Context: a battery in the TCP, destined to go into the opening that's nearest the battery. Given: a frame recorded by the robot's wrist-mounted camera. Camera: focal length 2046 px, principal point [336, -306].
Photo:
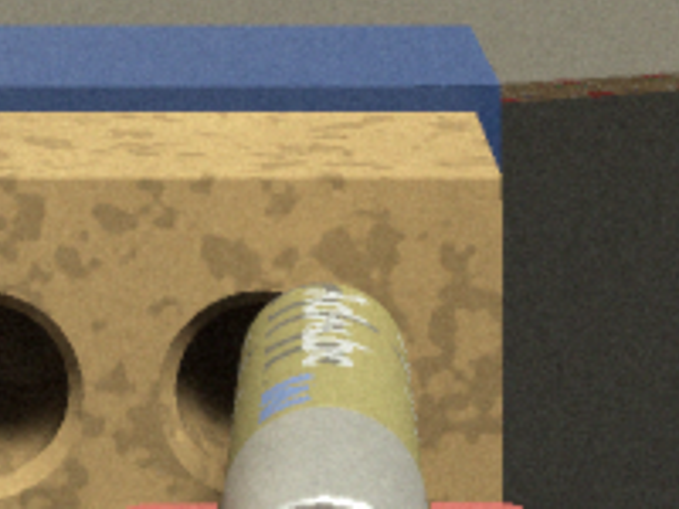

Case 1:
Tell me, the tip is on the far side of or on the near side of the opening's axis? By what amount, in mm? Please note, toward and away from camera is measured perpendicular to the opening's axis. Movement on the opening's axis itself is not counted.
Near side, 3.4 mm

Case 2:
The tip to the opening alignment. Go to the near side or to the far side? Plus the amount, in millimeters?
Far side, 3.4 mm

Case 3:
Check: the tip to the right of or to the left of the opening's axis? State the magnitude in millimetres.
Right, 5.2 mm

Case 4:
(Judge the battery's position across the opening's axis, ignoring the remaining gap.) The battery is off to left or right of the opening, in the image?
Right

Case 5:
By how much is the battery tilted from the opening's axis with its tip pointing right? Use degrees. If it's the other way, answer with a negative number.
0

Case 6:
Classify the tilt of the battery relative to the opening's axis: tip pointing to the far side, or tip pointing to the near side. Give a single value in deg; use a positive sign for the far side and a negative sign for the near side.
0
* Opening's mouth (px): [261, 395]
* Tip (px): [324, 365]
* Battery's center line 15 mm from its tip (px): [324, 424]
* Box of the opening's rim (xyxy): [174, 308, 347, 482]
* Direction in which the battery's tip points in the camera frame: [-0.01, 0.02, 1.00]
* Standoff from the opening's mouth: 2.1 mm
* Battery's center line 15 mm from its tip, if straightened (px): [324, 424]
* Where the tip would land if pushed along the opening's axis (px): [324, 358]
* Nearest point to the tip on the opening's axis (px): [260, 402]
